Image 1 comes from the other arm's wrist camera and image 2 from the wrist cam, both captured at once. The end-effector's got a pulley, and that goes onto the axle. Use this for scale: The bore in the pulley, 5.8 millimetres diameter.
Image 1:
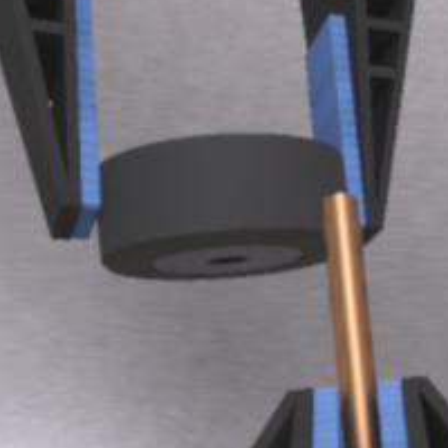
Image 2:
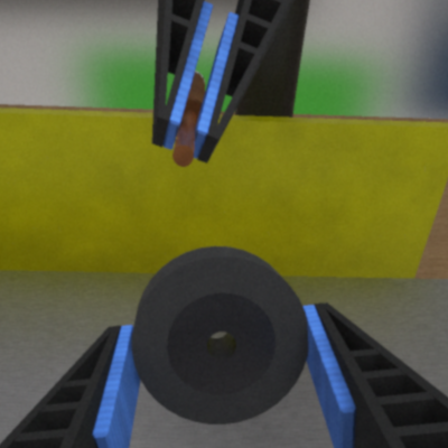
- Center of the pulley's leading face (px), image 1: (228, 260)
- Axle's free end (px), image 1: (339, 201)
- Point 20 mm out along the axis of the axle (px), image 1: (323, 36)
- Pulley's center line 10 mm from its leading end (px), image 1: (221, 189)
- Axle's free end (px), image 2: (183, 155)
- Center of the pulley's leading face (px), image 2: (216, 325)
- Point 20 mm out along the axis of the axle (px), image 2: (179, 182)
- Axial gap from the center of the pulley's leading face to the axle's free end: 6.8 mm
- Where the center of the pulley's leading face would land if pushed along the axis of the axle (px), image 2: (215, 311)
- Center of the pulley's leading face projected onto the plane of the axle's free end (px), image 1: (231, 306)
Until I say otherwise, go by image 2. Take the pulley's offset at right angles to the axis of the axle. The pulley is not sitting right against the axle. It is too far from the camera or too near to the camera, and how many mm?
Too far from the camera, by 34.2 mm.
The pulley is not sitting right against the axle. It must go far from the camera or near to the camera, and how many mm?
Near to the camera, by 34.2 mm.
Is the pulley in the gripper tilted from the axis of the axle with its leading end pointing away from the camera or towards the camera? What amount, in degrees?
11° away
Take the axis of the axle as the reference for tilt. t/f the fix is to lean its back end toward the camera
false
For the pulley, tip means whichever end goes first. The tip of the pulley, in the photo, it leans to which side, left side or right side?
left
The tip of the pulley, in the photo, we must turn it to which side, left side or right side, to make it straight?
right
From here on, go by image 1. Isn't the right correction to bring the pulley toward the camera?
Yes
